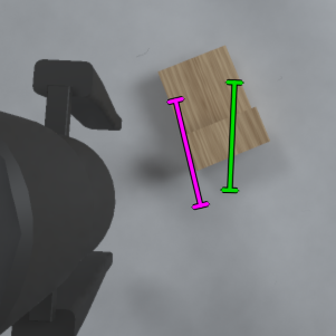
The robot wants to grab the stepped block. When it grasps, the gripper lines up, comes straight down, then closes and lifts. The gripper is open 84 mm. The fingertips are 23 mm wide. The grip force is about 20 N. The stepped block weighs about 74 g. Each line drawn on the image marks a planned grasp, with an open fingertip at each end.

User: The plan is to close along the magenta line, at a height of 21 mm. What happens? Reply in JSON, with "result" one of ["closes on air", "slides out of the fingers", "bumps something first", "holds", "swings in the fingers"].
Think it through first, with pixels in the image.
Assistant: Open fingertips: (175, 100) and (200, 205)
Way in: clear.
The fingers overlap it by 19 mm from their tips.
Width at the pads: 28 mm
Once gripped, the pads press on it head-on.
Weight: about 74 g
Center of mass: (215, 117), 32 mm horizontally from the middle of where it's gripped
The pads can hold that.
Answer: {"result": "holds"}
